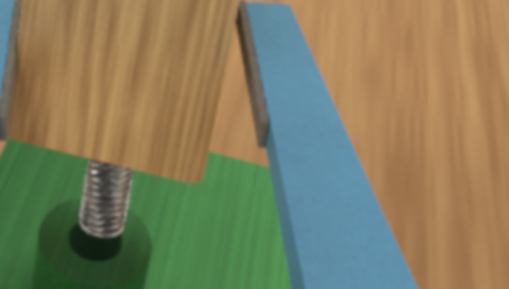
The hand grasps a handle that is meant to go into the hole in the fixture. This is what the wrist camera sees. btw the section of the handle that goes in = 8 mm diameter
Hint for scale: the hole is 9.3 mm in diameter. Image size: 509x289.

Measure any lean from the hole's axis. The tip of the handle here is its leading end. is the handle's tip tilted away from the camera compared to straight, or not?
no
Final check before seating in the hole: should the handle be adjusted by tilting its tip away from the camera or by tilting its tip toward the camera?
It should be adjusted by tilting its tip 11° away from the camera.
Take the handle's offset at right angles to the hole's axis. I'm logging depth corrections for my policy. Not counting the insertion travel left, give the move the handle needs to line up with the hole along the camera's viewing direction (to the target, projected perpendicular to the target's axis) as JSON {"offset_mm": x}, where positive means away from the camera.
{"offset_mm": -3}
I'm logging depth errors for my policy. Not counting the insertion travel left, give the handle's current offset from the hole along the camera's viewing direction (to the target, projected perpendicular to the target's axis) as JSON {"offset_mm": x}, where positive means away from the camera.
{"offset_mm": 3}
